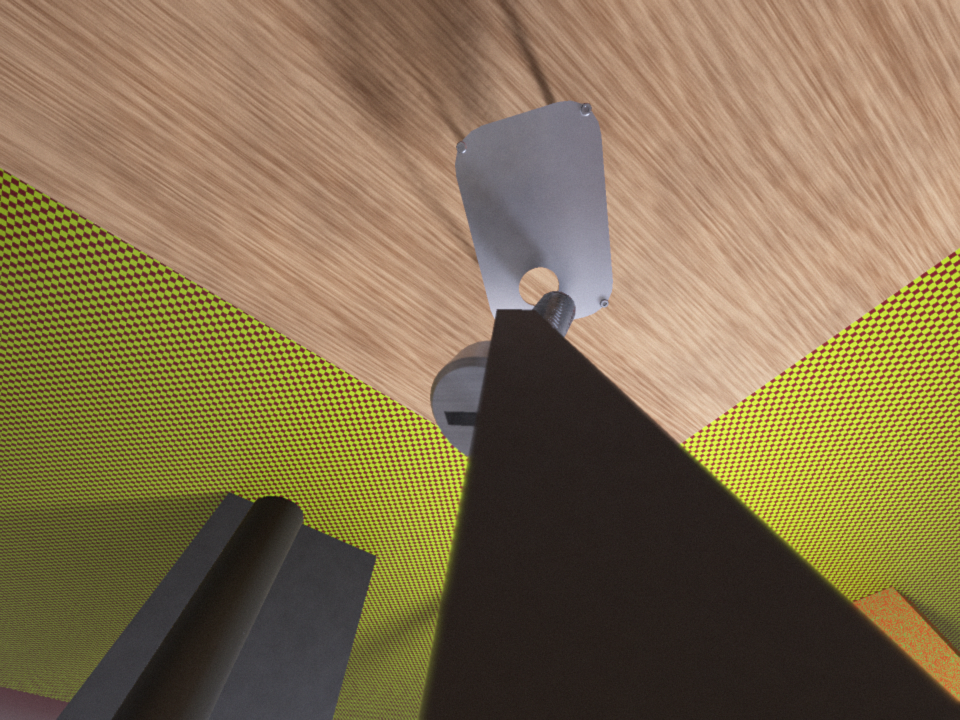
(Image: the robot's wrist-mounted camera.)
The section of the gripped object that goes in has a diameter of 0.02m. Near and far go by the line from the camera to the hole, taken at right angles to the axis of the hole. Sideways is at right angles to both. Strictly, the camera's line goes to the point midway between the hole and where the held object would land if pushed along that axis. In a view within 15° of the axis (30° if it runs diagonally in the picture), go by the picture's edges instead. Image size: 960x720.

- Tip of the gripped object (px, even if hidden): (557, 308)
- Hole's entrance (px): (539, 287)
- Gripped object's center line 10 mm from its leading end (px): (552, 315)
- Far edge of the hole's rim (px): (546, 304)
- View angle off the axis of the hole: 20 deg
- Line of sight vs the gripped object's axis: 22 deg
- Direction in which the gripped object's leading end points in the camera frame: [0.39, -0.43, 0.82]
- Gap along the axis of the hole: 9.3 mm

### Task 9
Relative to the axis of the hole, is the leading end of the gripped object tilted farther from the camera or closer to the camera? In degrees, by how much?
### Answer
12 deg farther

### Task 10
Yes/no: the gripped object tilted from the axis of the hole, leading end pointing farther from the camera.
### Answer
Yes

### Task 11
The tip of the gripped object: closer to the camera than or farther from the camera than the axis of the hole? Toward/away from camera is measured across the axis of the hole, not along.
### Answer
Farther

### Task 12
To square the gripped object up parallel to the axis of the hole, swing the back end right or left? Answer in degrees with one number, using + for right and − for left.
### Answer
18
